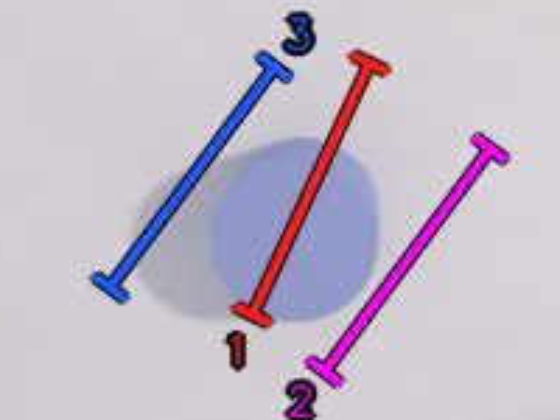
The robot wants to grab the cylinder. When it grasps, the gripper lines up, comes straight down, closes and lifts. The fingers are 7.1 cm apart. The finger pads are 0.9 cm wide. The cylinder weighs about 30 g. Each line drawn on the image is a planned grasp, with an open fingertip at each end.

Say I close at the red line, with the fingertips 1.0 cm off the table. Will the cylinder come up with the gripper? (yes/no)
yes
